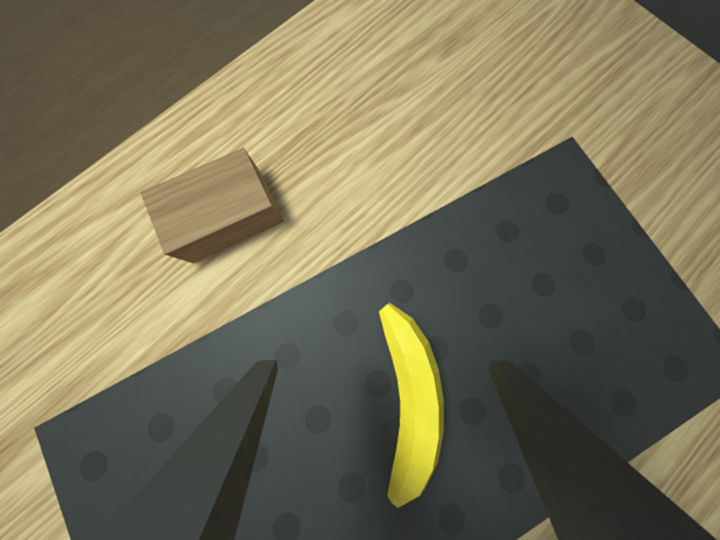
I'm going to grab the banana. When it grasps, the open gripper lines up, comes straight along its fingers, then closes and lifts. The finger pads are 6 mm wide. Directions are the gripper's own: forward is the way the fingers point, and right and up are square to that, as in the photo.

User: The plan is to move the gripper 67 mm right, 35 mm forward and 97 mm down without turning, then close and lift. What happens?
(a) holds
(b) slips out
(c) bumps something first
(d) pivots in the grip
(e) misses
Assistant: c

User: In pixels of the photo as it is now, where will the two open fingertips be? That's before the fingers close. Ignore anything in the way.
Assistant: (411, 420) and (529, 420)

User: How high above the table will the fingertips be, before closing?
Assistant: 12 mm
